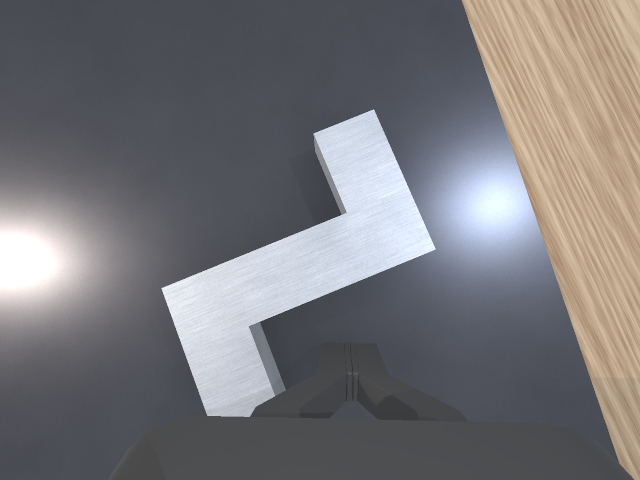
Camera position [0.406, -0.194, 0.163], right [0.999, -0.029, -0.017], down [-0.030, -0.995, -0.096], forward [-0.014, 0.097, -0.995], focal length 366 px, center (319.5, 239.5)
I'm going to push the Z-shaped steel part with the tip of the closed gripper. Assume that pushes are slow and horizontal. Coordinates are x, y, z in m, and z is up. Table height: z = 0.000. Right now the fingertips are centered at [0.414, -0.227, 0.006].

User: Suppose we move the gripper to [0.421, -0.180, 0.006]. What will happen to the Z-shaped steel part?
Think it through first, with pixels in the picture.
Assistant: The push goes from [349, 355] to [361, 243].
In the picture, it goes mostly up.
The center of mass is at [300, 269].
The push's line passes right of the center of mass.
Pushing up, right of the center of mass, turns it counterclockwise.
Answer: It slides, and turns counterclockwise by about 15° (seen from above).

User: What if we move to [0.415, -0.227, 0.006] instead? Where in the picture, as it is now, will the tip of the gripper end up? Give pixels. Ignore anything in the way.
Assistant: [350, 355]

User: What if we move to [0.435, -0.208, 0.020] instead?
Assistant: [403, 310]
